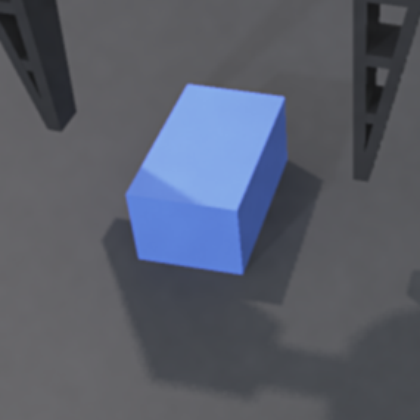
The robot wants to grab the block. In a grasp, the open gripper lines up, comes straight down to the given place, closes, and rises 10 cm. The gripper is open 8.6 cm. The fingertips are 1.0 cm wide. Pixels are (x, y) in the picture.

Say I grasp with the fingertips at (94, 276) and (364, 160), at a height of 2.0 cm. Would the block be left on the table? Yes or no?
Yes
